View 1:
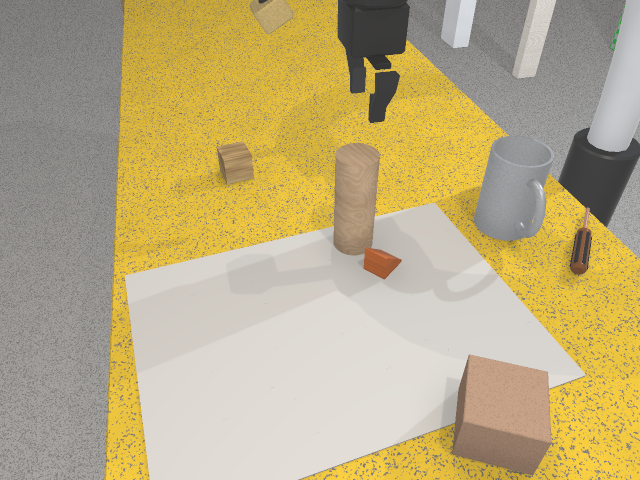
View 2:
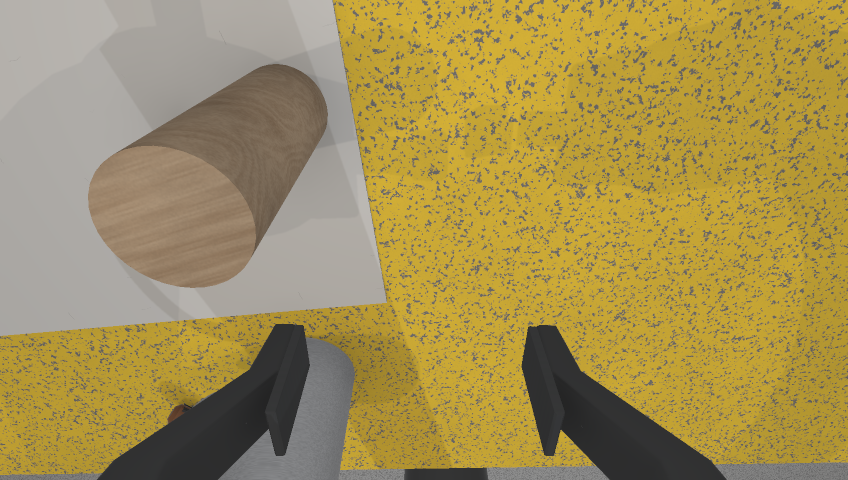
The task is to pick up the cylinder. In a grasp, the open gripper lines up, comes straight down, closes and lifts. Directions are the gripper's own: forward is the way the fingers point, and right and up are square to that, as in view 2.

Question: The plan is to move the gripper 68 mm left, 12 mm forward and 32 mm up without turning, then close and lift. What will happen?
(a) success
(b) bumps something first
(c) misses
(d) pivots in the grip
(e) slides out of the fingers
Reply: c

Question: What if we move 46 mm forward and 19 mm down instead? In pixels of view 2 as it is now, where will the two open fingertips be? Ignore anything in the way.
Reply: (337, 297) and (494, 298)

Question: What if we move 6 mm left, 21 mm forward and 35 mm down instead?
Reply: (314, 374) and (484, 375)
